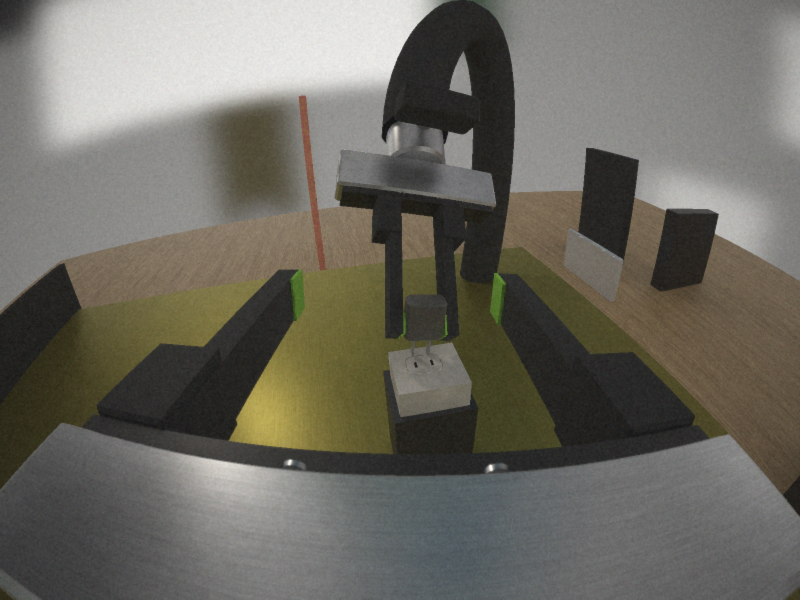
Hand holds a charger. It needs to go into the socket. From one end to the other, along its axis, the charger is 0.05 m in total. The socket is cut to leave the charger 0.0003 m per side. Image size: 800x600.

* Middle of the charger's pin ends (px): (419, 353)
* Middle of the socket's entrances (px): (423, 363)
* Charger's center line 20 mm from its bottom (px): (422, 333)
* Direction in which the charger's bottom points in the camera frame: [-0.08, 0.87, 0.49]
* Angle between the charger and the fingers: 48.2°
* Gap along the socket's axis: 1 mm
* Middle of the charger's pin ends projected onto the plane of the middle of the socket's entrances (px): (419, 354)
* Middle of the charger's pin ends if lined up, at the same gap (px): (423, 362)
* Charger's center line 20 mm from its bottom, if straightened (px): (418, 333)
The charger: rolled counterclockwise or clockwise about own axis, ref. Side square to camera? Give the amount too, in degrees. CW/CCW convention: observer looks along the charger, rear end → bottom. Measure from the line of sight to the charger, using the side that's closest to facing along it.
16.8° counterclockwise
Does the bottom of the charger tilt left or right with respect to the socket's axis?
Left
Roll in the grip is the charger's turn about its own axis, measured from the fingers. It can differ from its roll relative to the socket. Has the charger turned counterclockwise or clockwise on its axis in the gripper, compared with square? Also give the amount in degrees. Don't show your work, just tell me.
0.1° clockwise
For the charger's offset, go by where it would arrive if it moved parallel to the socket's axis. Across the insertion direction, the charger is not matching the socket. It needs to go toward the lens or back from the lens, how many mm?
Toward the lens, 11 mm.
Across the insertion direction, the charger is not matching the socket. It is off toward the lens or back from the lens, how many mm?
Back from the lens, 11 mm.
